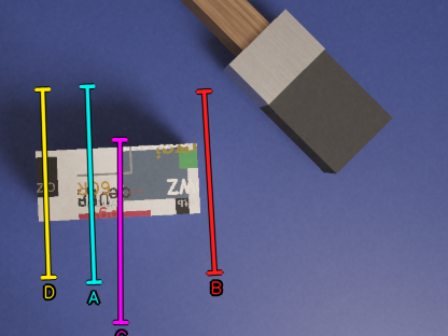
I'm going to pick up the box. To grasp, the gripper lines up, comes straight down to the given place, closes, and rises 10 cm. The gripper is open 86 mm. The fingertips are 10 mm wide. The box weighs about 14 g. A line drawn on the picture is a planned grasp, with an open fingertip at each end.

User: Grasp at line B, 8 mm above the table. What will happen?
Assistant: The fingers miss it, and close on air.
